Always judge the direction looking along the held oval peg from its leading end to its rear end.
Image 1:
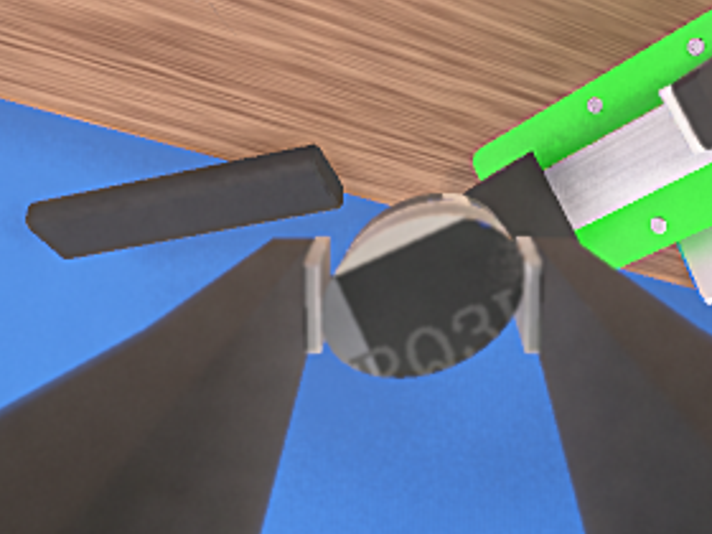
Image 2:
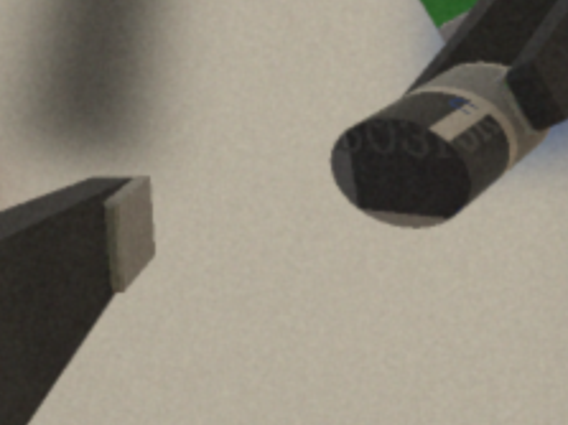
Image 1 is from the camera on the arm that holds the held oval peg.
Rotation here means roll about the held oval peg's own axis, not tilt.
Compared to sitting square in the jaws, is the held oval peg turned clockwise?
Yes

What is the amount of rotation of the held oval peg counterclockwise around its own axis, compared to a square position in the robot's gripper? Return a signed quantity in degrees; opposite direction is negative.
-24
